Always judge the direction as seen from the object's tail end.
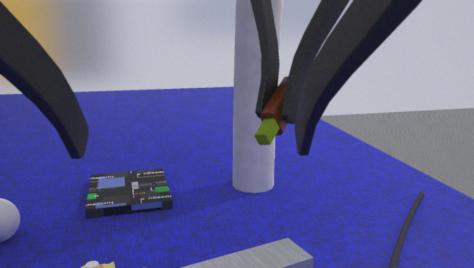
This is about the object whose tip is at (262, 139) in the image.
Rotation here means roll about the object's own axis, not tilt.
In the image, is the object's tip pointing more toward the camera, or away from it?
toward
